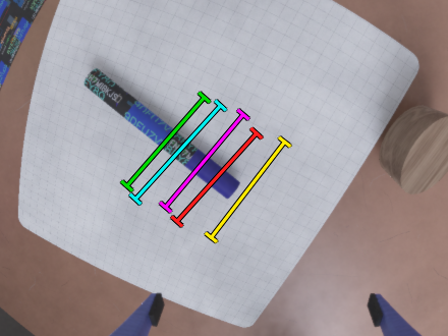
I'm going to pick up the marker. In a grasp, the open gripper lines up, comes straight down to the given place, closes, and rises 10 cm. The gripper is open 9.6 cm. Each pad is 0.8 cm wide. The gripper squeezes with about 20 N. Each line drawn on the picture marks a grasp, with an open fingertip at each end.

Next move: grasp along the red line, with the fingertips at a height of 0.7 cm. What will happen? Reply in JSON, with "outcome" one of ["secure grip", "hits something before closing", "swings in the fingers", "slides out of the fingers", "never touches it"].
{"outcome": "secure grip"}
